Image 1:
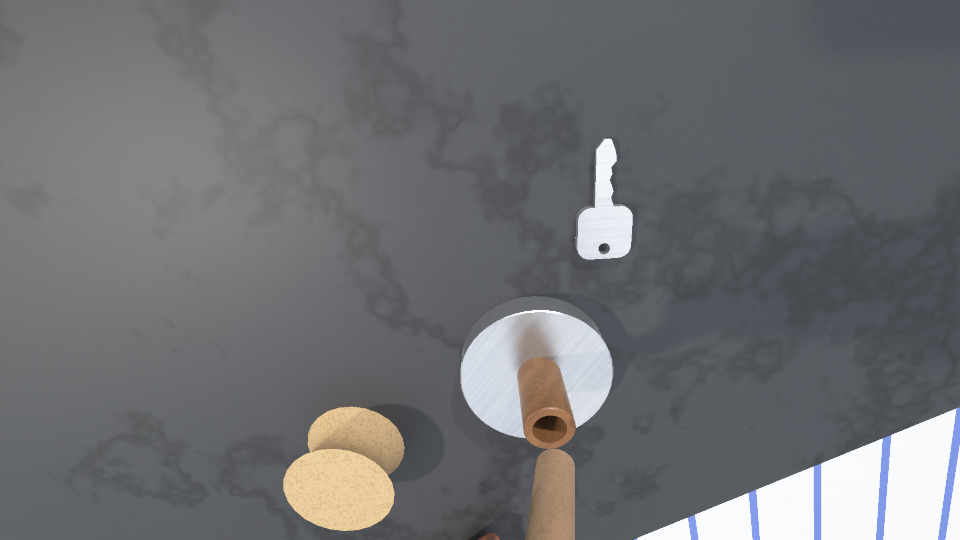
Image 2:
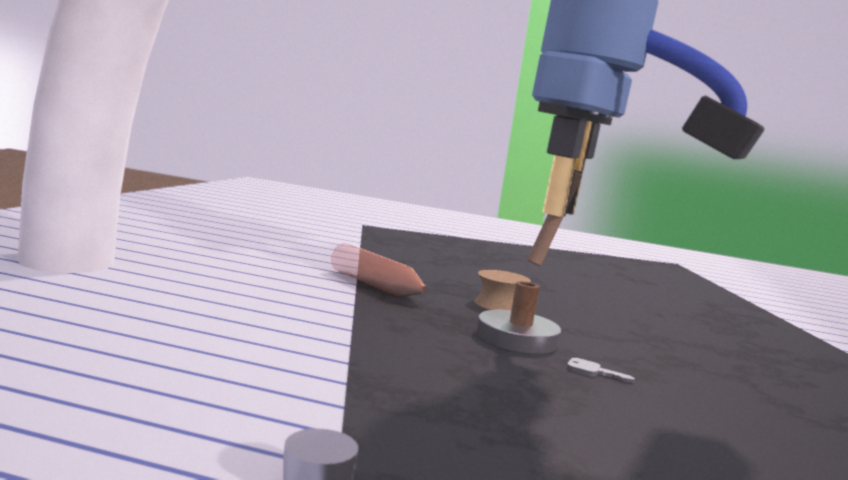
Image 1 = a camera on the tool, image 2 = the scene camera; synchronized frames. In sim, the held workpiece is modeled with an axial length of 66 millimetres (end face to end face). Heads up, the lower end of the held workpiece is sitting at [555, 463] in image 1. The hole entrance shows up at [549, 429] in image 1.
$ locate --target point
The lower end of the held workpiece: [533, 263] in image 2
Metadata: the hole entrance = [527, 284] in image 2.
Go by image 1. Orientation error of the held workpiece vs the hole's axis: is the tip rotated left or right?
Right
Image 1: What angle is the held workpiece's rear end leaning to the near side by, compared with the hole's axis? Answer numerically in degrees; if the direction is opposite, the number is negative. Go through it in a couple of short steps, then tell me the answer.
Tip at [555, 463]
20 mm back along its center line: [551, 516]
If it were straight, that would be at [569, 533]
The difference has a component of 15.4 px to the near side
At about 3.16 px/mm, that's 15.4 / 3.16 = 4.9 mm
Its rear end leans asin(4.9 / 20) = 14° that way, so its tip points to the far side
Answer: 14
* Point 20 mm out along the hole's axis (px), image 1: [560, 484]
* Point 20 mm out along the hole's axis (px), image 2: [532, 255]
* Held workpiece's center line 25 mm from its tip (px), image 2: [549, 229]
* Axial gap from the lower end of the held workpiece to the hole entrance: 14.4 mm
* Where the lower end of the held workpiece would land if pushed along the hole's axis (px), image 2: [529, 284]
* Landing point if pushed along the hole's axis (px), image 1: [548, 425]
